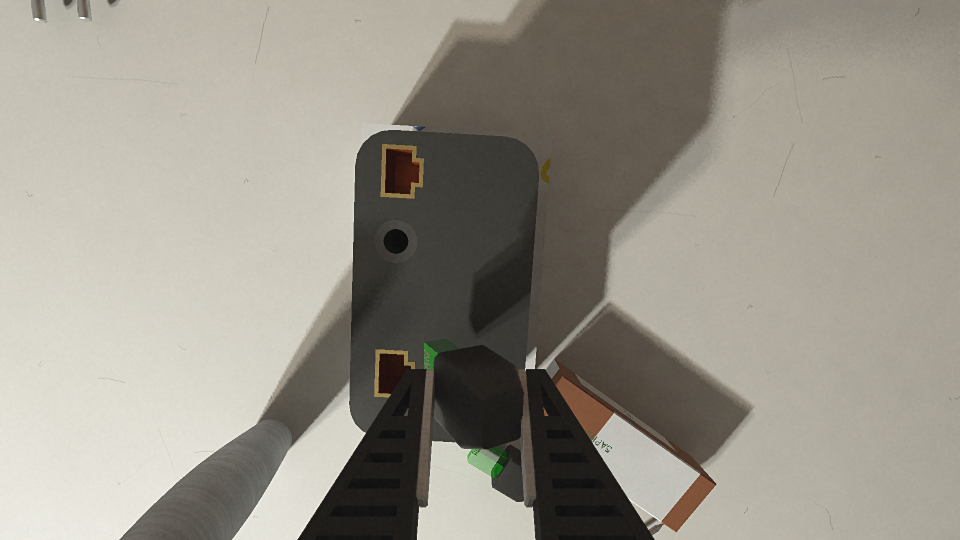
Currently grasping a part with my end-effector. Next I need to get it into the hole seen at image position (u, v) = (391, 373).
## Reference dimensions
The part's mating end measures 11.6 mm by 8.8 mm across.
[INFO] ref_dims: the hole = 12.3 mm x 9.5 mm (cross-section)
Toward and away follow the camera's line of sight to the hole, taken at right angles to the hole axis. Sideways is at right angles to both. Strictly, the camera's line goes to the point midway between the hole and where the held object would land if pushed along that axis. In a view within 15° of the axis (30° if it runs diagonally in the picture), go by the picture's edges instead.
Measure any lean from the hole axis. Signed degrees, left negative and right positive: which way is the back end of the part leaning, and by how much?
+29°
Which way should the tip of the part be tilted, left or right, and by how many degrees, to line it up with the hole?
Right, 29 degrees
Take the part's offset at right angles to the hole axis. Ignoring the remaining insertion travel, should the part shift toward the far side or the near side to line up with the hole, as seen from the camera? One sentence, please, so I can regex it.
It should shift toward the far side.
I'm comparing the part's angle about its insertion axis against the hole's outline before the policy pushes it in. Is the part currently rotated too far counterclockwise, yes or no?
Yes.
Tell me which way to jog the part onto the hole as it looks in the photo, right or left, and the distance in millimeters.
Left, 10 millimeters
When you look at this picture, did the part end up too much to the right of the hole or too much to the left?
right
